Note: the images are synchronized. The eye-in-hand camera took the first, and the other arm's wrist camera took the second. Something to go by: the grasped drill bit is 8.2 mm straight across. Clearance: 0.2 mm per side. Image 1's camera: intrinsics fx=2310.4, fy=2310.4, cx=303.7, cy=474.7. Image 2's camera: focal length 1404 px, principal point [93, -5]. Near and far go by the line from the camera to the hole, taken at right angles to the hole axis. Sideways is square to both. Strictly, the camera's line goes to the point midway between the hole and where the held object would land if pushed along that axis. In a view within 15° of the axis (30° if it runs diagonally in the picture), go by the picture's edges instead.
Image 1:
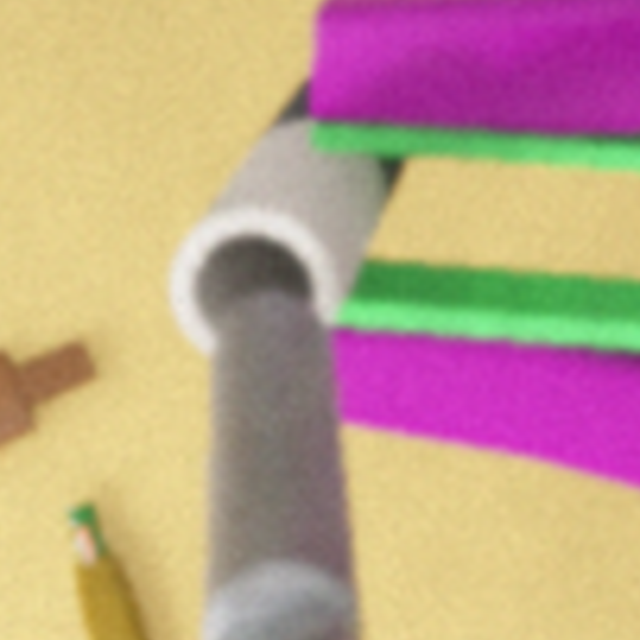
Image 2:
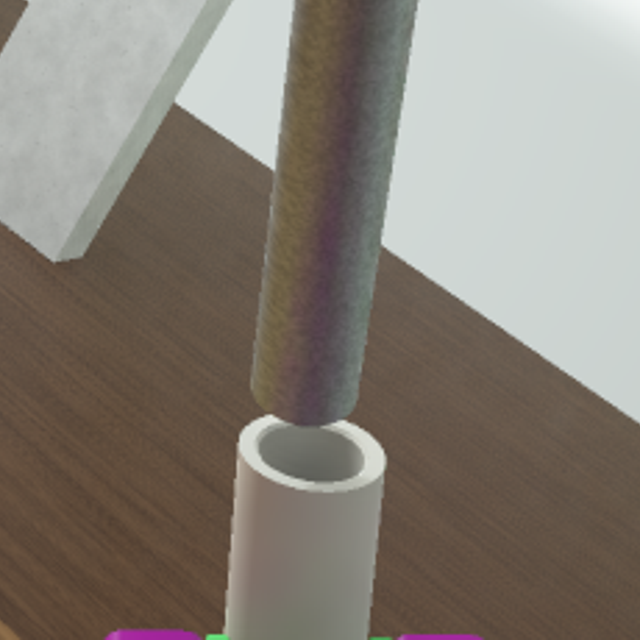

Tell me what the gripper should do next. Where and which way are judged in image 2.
Tilt the grasped drill bit's tail end 2° left and 11° to the far side, pivoting on its leading end. Move the grasped drill bit 1 mm right and 3 mm to the far side. Then guide it straight in.
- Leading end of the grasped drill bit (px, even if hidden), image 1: [271, 346]
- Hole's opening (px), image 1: [254, 291]
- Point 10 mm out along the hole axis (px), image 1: [225, 340]
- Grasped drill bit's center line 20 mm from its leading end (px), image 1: [276, 465]
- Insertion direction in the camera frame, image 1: [0.17, -0.39, 0.91]
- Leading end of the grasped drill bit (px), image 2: [302, 398]
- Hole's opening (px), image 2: [311, 449]
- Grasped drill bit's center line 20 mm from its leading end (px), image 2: [331, 178]
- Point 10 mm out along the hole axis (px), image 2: [321, 336]
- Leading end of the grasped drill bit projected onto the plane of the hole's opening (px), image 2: [296, 465]
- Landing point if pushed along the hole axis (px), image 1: [287, 317]
